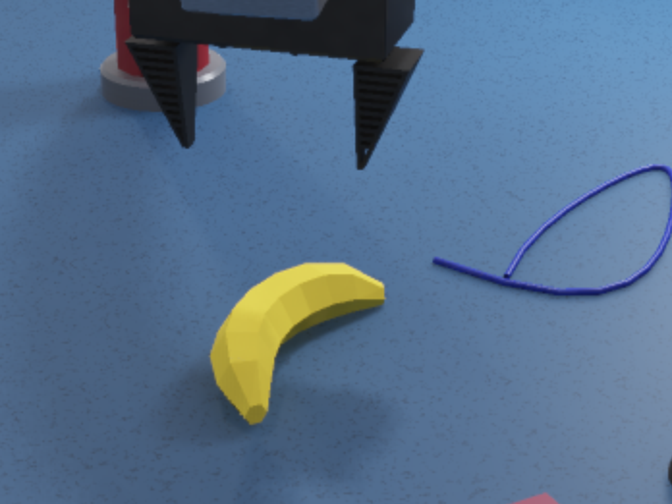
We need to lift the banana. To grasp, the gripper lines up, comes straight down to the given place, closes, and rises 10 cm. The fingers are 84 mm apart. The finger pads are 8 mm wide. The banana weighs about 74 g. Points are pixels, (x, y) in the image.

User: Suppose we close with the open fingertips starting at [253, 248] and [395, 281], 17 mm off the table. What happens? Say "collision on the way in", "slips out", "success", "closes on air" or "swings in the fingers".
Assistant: slips out
